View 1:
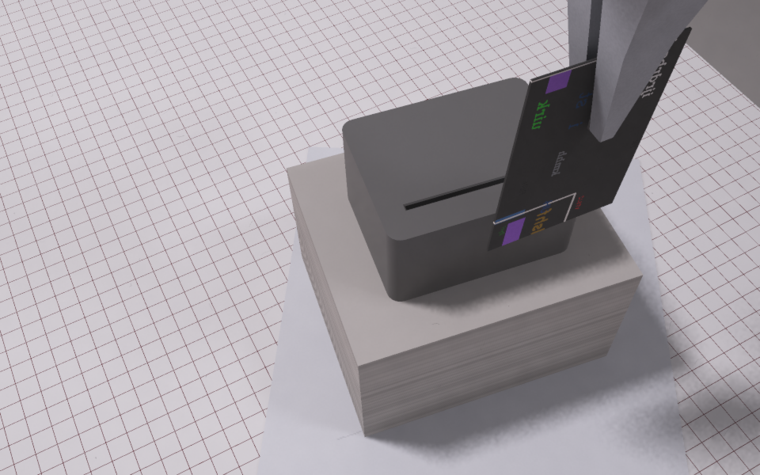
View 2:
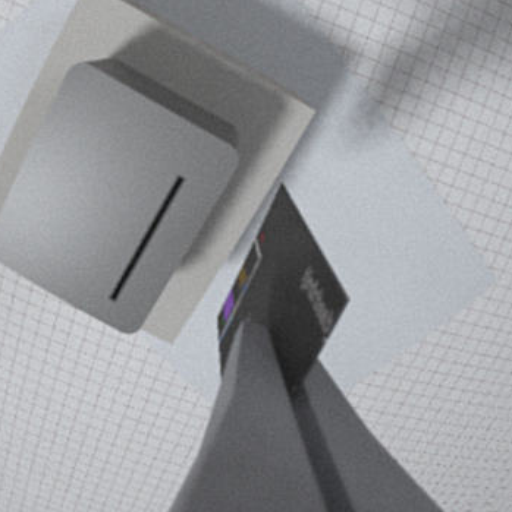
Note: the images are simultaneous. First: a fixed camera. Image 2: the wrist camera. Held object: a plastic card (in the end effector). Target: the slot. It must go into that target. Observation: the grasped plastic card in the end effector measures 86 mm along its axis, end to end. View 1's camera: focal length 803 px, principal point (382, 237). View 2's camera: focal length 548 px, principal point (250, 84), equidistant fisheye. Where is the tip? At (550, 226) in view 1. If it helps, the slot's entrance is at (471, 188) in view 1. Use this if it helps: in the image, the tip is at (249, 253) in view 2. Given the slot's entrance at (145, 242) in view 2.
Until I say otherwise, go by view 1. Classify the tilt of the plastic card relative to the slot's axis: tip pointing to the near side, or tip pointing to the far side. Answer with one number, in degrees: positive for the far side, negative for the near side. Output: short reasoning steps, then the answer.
If it were straight, the plastic card would be seen about 38° from end-on
It's seen about 37° from end-on
Its rear end leans 38 - 37 = 1° to the near side, so its tip points to the far side
Answer: 1
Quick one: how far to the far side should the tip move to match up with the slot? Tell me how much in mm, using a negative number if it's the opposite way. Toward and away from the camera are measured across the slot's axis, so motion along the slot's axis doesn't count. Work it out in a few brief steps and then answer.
View 1: tip at (550, 226), slot at (471, 188)
View 2: tip at (249, 253), slot at (145, 242)
Let g be the gap along the axis, d the offset away from view 1's camera, and s the offset to the right in view 1
s ≈ 32.0 mm
In view 1 it looks -10.7 mm out along the axis: 0.63 g + 0.77 d - 0.06 s = -10.7
In view 2 it looks -10.3 mm out along the axis: 0.4 g - 0.56 d - 0.73 s = -10.3
Solving: g = 7.8 mm, d = -17.8 mm
Answer: 17.8
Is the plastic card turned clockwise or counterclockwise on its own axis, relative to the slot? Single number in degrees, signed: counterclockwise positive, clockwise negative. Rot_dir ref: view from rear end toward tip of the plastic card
6
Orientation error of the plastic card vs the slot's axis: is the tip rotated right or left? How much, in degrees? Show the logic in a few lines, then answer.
Tip at (550, 226)
50 mm back along its center line: (583, 137)
If it were straight, that would be at (574, 133)
The difference has a component of 8.9 px right
At about 3.21 px/mm, that's 8.9 / 3.21 = 2.8 mm
Its rear end leans asin(2.8 / 50) = 3° that way, so its tip points left
Answer: left, 3 degrees
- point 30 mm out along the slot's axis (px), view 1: (477, 136)
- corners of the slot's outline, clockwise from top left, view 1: (405, 205), (533, 168), (535, 172), (407, 209)
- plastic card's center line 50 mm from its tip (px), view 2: (265, 324)
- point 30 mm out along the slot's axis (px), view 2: (129, 277)
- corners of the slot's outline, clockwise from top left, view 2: (178, 176), (184, 179), (115, 300), (110, 297)
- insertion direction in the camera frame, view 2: [-0.03, -0.08, 1.00]
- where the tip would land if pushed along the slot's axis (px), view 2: (248, 244)
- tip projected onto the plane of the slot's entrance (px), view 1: (547, 238)
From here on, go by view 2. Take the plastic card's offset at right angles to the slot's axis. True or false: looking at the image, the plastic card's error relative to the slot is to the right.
True
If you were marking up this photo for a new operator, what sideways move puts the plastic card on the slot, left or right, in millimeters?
Left, 36.0 mm
